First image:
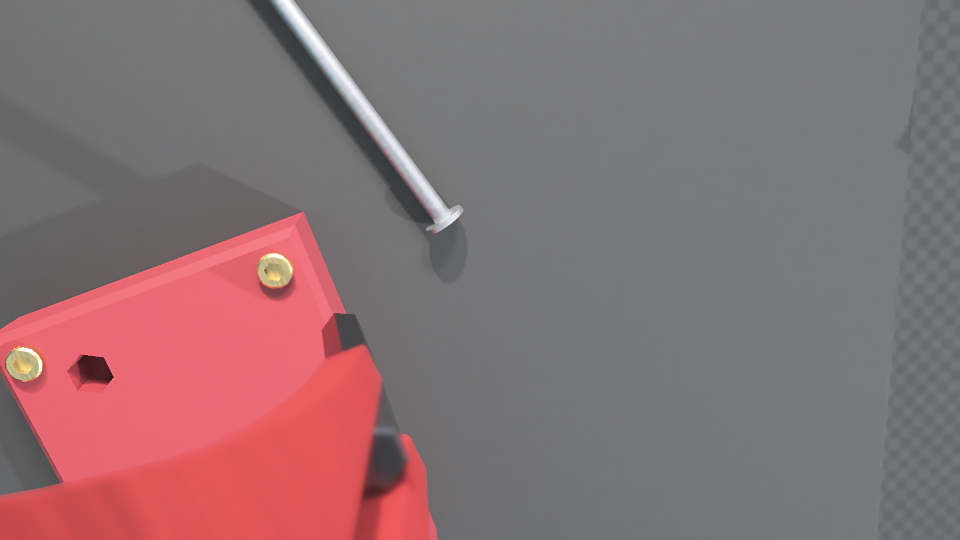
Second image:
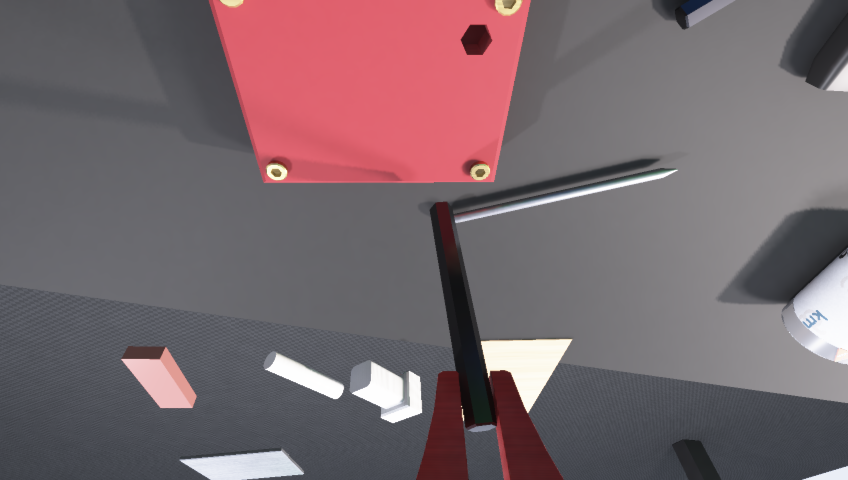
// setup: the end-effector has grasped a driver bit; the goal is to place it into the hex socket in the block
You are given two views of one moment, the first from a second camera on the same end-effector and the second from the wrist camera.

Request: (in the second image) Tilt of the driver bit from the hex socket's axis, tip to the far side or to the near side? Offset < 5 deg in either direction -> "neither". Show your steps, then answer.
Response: If it were straight, the driver bit would be seen about 40° from end-on
It's seen about 48° from end-on
Its rear end leans 48 - 40 = 8° to the far side, so its tip points to the near side
Answer: Near side
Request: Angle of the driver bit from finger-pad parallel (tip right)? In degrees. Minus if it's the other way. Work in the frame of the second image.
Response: -6
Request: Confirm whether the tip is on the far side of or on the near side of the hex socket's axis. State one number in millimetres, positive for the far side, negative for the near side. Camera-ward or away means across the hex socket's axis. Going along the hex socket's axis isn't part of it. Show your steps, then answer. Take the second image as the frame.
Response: The second image: tip at (440, 207), hex socket at (476, 40)
The first image: tip at (342, 330), hex socket at (90, 374)
Let g be the gap along the axis, d the offset away from the second image's camera, and s the offset to the right in the second image
s ≈ -18.7 mm
In the second image it looks 32.4 mm out along the axis: 0.33 g + 0.9 d + 0.27 s = 32.4
In the first image it looks -28.4 mm out along the axis: 0.46 g - 0.88 d - 0.09 s = -28.4
Solving: g = 8.3 mm, d = 38.5 mm
Answer: 38.5
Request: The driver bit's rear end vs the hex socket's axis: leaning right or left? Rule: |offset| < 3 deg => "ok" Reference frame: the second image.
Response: ok
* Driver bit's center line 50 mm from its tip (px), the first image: (366, 430)
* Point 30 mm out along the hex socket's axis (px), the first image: (9, 455)
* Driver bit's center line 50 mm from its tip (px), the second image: (474, 384)
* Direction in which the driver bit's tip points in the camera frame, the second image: [-0.11, -0.78, 0.61]
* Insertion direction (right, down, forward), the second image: [-0.06, -0.69, 0.72]
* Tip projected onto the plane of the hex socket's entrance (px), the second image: (438, 190)
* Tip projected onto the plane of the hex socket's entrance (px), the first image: (345, 316)
